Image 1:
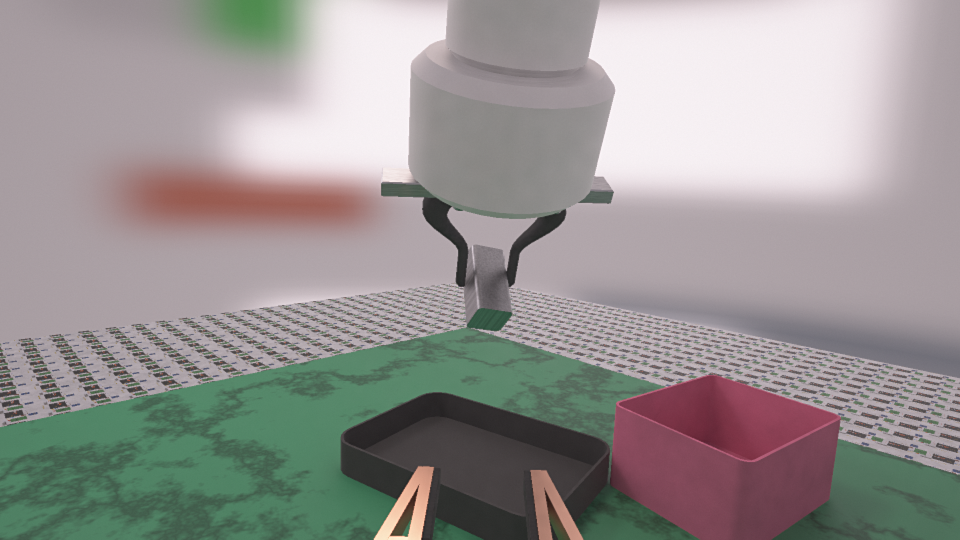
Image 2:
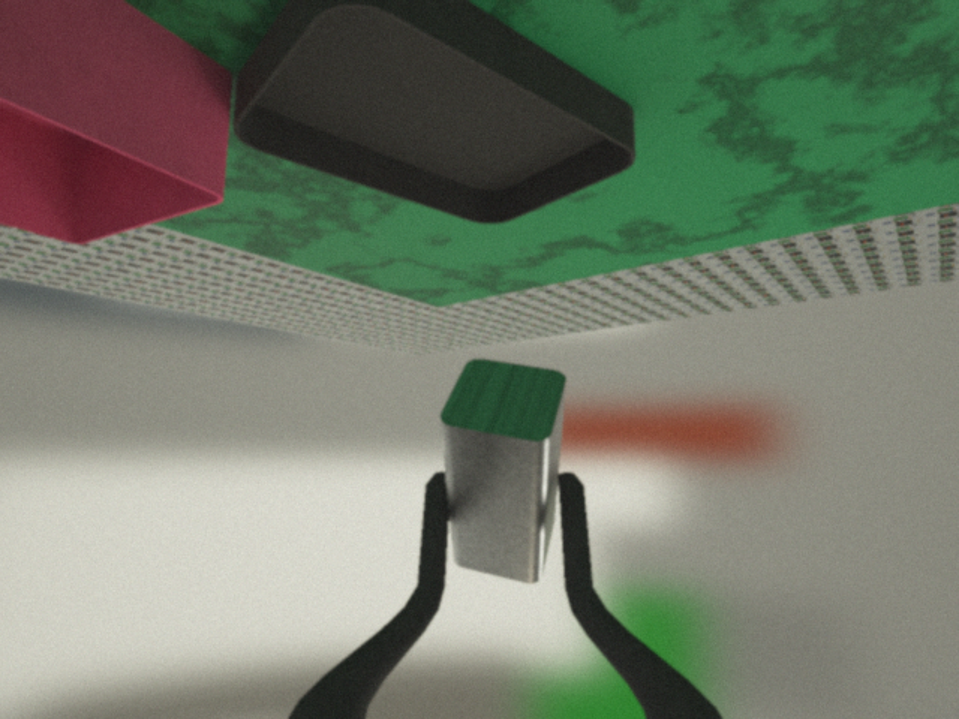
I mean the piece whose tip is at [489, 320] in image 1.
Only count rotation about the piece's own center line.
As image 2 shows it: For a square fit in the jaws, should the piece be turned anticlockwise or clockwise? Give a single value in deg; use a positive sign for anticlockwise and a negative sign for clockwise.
+14
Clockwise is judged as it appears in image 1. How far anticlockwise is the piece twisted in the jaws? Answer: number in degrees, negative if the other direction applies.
-14
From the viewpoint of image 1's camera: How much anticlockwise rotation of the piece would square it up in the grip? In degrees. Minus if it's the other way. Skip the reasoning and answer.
+14
